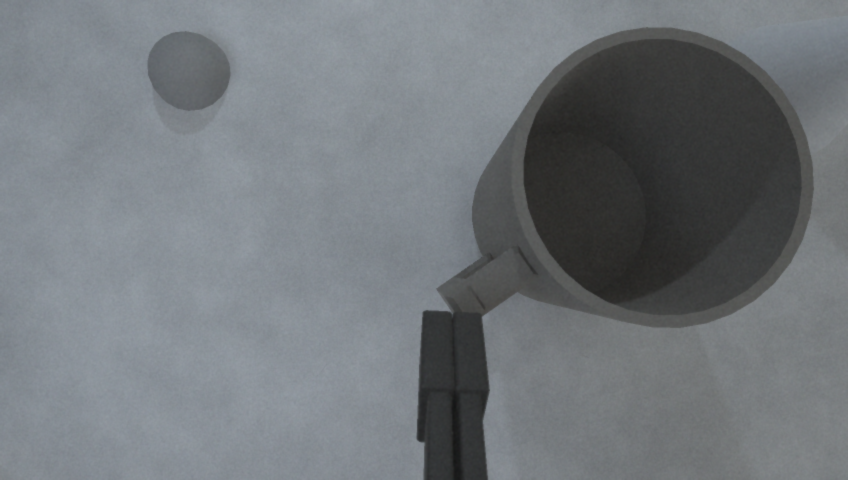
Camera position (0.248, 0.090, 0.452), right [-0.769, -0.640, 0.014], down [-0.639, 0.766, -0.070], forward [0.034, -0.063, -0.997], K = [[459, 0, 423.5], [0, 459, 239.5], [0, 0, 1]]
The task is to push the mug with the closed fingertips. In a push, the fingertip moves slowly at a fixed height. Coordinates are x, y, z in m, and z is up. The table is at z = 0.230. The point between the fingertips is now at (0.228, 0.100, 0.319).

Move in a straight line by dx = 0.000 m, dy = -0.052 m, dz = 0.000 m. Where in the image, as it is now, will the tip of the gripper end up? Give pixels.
(560, 202)

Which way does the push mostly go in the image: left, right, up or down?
up

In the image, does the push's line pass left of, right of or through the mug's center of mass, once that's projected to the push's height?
Left of it

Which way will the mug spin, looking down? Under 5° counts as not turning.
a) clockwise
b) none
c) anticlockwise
a
